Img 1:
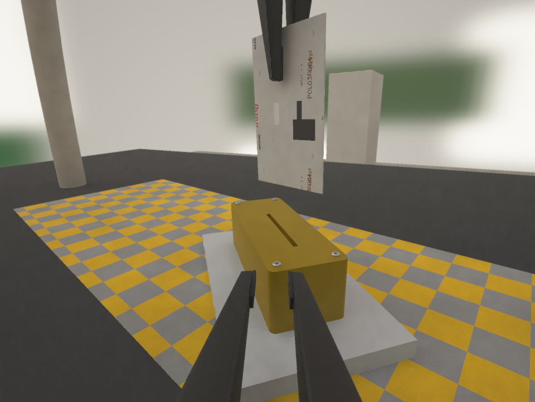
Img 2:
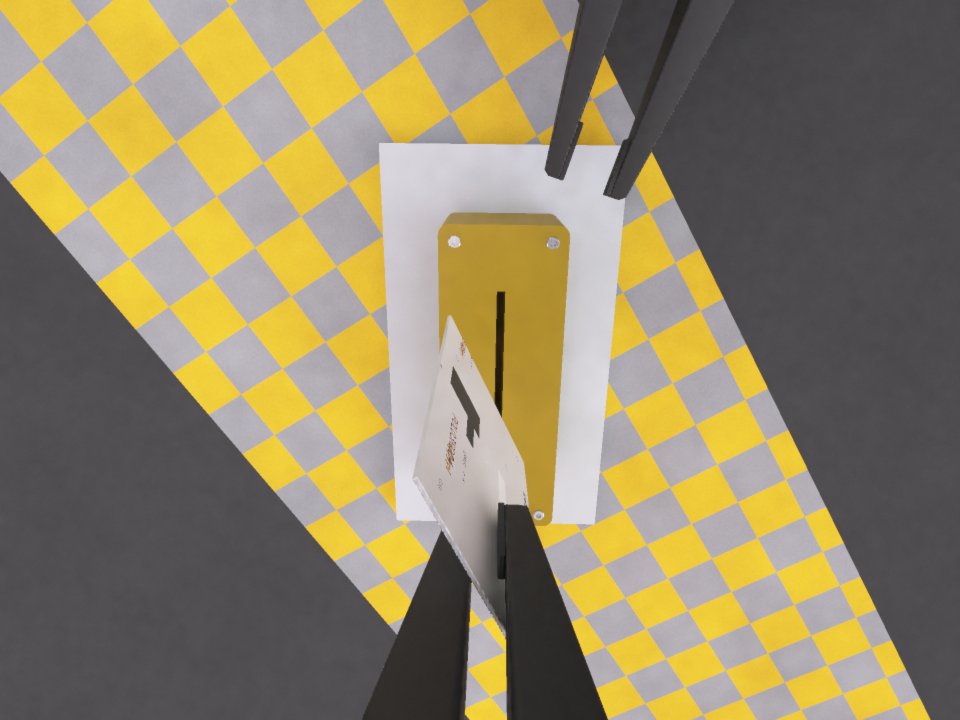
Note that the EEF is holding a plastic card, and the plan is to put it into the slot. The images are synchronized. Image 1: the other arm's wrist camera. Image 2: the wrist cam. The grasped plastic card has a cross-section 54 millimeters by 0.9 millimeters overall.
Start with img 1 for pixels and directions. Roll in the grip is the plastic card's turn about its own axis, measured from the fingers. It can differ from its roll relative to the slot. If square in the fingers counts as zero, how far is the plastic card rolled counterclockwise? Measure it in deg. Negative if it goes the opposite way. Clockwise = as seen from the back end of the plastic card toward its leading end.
+25

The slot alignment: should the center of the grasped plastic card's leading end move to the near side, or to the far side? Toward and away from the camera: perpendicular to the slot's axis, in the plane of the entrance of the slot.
far side

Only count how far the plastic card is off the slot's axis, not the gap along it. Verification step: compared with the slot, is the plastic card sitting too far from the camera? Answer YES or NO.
NO

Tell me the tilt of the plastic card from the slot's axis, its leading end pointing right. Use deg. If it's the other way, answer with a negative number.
+1

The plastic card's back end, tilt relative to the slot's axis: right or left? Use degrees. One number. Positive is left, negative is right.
+1

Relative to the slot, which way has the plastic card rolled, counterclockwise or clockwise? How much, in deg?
25° counterclockwise

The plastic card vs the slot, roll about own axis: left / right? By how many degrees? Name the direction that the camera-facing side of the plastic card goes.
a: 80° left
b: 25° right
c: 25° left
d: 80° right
b
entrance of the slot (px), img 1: (280, 228)
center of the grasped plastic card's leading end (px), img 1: (287, 186)
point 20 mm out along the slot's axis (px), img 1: (279, 198)
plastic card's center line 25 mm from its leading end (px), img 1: (286, 144)
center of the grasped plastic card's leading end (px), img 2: (487, 392)
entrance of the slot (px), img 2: (499, 369)
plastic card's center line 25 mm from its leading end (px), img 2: (487, 431)
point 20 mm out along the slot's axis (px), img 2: (499, 391)
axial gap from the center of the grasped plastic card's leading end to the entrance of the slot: 28.1 mm
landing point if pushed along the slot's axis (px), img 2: (488, 360)
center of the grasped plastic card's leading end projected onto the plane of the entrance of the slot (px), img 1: (287, 229)

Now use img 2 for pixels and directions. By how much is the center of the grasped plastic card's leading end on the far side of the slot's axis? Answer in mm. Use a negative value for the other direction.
-3.3
